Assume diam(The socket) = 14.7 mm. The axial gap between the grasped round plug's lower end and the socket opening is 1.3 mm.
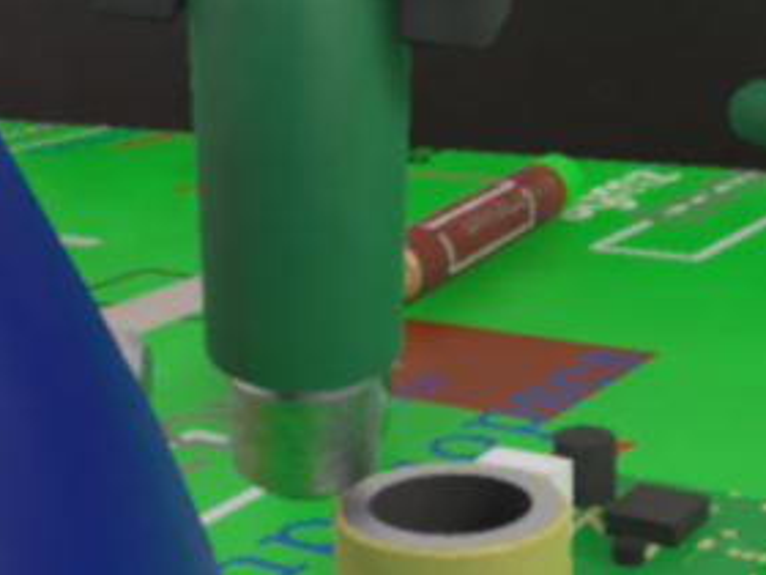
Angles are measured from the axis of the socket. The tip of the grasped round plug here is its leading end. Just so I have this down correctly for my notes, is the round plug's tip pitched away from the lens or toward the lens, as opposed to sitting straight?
Away
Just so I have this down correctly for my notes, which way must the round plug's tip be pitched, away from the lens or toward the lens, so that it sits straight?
Toward
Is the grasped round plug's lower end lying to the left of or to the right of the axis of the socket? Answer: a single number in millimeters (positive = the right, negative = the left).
-13.0
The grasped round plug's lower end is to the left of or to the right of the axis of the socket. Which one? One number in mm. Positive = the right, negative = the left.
-13.0
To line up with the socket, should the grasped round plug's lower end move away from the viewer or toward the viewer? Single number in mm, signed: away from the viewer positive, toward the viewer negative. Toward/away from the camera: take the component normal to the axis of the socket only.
-6.3
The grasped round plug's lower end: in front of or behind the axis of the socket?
behind
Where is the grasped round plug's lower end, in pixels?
[305, 470]
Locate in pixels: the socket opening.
[450, 503]
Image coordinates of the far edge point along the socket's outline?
[445, 473]
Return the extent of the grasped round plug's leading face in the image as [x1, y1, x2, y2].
[253, 441, 357, 501]
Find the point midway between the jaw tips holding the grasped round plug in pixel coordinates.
[299, 13]
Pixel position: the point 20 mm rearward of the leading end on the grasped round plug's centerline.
[302, 280]
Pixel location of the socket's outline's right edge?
[532, 500]
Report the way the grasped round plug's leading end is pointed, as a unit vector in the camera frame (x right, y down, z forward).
[0.01, 0.86, 0.51]
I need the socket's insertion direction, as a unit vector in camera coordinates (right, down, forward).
[0.06, 0.96, 0.28]
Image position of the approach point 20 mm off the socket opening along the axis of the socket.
[443, 285]
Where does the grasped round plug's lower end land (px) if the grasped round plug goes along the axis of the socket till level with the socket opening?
[306, 483]
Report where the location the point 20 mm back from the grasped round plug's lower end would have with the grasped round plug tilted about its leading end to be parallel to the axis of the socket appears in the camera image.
[292, 261]
